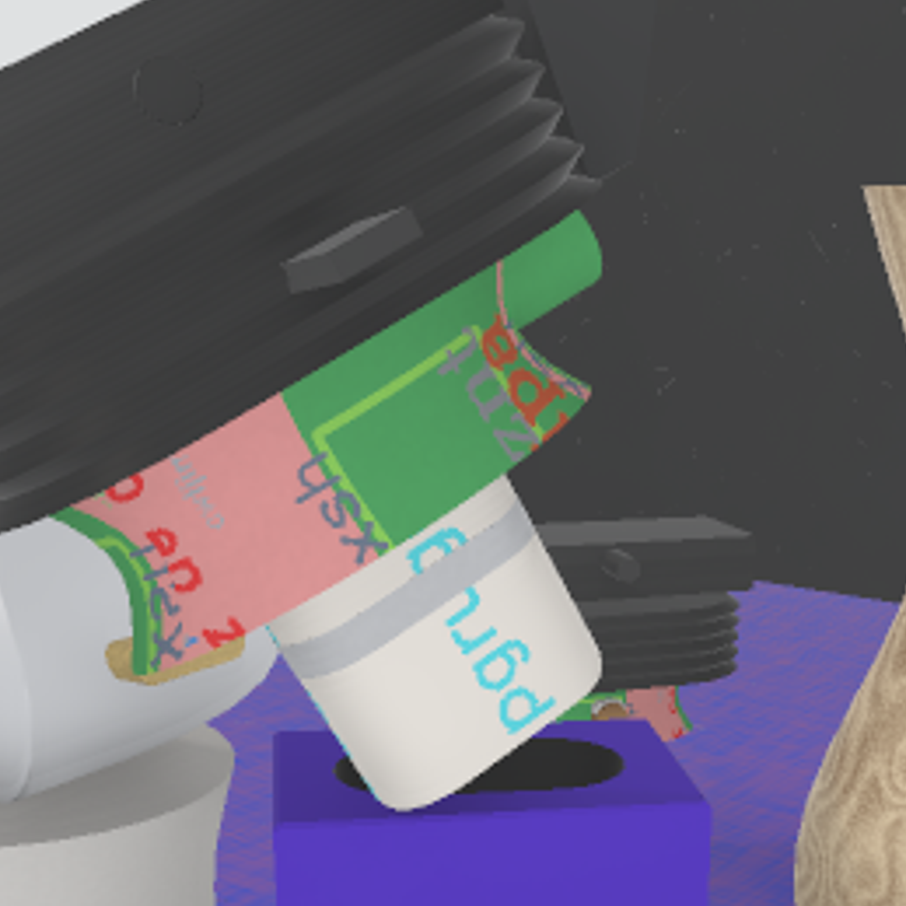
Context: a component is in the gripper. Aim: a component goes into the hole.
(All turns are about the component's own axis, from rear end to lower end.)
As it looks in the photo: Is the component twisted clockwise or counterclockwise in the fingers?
counterclockwise
